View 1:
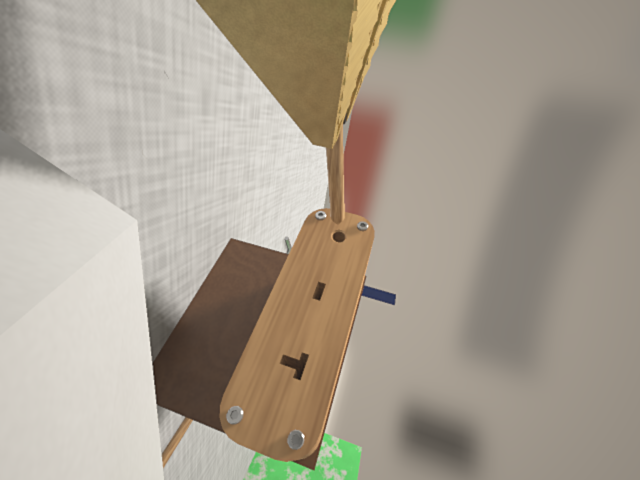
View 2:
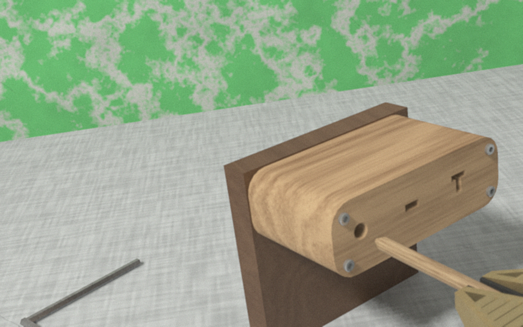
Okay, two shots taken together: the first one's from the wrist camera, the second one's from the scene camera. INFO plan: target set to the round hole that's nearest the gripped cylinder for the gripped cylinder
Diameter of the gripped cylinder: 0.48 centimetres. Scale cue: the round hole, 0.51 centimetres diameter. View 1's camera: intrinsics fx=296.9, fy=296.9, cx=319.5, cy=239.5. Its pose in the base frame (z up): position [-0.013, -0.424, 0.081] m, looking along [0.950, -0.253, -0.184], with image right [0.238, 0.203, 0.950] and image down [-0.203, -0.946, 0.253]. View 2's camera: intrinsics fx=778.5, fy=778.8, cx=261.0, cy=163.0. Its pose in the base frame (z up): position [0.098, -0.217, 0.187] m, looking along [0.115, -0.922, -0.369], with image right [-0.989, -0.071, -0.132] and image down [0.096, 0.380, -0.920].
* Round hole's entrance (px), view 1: (339, 236)
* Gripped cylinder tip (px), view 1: (337, 222)
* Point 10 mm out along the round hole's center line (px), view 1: (340, 219)
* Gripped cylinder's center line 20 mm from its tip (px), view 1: (336, 181)
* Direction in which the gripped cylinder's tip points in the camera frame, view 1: [0.08, 0.58, 0.81]
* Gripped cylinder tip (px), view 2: (376, 240)
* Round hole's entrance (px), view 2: (360, 231)
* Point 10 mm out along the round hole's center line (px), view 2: (382, 240)
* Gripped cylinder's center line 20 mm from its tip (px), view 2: (424, 264)
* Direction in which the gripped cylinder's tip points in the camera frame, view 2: [-0.62, -0.28, 0.73]
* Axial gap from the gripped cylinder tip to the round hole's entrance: 0.8 cm
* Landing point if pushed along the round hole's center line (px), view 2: (360, 233)
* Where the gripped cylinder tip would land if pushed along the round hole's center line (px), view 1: (336, 235)
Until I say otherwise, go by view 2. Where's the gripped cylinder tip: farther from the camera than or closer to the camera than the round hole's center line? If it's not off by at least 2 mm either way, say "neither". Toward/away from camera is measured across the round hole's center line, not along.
neither
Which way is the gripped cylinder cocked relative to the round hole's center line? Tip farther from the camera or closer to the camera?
Closer
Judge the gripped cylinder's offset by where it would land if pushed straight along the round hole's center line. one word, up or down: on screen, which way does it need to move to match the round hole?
up
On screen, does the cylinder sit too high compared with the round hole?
No
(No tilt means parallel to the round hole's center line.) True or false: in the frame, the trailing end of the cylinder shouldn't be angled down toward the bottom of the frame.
True
